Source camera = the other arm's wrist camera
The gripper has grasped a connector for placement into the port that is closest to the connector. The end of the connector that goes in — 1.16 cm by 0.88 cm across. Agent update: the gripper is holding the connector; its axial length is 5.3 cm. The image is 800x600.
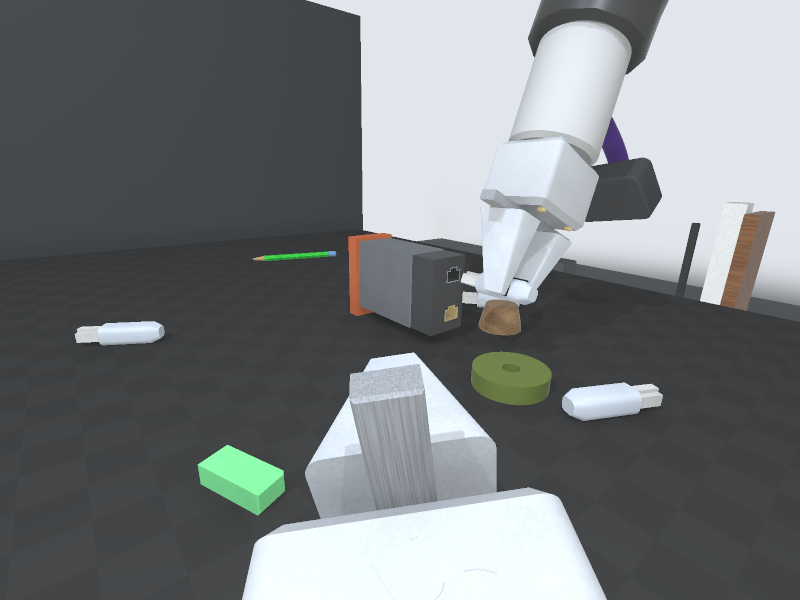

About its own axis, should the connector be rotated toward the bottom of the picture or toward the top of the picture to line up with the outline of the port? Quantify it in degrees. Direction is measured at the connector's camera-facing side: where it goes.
down, 23 degrees
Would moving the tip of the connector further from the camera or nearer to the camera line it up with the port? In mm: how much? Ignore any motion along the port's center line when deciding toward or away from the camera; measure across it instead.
nearer, 4.0 mm
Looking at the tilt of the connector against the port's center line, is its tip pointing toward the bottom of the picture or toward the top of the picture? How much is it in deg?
down, 1 degree
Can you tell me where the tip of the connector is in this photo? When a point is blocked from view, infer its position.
(466, 279)
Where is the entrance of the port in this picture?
(453, 276)
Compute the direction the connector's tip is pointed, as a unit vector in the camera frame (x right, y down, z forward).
[-0.63, -0.22, 0.75]
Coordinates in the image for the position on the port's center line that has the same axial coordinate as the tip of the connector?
(463, 278)
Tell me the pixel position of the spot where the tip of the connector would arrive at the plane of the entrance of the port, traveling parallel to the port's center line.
(457, 276)
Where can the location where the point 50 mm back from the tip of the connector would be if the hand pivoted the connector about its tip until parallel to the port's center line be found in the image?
(529, 296)
